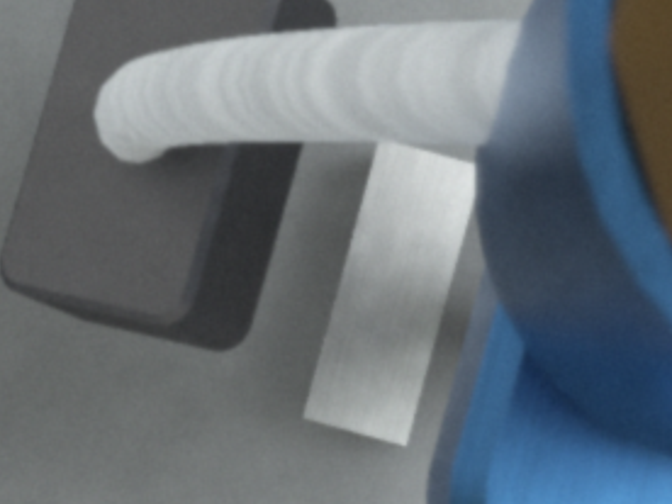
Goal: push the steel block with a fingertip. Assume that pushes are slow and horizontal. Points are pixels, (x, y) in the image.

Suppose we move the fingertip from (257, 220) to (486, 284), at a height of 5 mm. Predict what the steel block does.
It slides, and turns clockwise by about 50° (seen from above).
